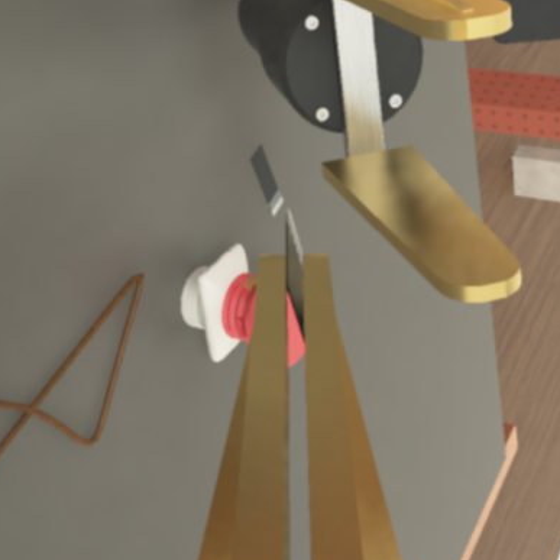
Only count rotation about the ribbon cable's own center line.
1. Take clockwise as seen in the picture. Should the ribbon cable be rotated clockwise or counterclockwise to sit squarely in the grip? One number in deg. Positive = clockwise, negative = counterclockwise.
14
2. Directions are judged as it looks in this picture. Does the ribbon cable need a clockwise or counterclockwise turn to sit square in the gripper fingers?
Clockwise
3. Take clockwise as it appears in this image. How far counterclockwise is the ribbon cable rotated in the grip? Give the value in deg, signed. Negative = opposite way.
14
